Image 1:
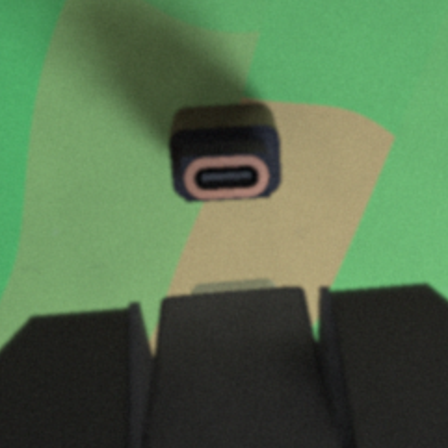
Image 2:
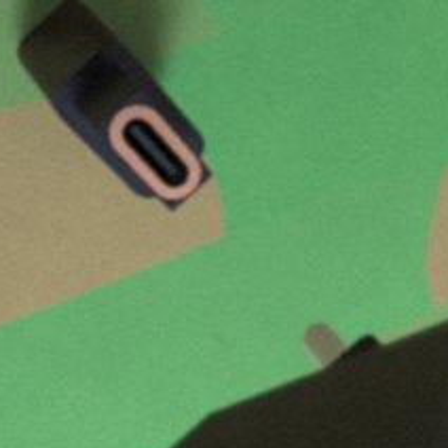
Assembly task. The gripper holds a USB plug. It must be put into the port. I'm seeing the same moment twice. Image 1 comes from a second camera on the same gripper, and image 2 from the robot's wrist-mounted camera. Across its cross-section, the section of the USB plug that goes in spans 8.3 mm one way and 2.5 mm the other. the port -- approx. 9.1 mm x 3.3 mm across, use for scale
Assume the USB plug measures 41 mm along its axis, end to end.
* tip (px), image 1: (233, 291)
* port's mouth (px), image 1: (226, 177)
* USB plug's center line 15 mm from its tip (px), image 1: (237, 366)
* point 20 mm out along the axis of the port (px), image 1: (229, 223)
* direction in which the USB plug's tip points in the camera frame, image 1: [-0.05, -0.51, 0.86]
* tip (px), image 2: (336, 355)
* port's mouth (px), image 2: (156, 153)
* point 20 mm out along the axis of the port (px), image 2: (226, 236)
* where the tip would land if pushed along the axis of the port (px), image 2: (161, 149)
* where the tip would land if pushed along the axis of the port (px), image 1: (225, 172)

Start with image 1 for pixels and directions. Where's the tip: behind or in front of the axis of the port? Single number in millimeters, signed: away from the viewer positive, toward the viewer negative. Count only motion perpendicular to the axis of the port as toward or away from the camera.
-0.7

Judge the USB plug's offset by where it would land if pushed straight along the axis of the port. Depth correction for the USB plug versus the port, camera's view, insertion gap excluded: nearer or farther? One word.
farther

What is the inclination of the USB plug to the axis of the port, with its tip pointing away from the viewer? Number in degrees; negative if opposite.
-1.3

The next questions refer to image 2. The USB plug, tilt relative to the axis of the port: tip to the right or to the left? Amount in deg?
1.2° right
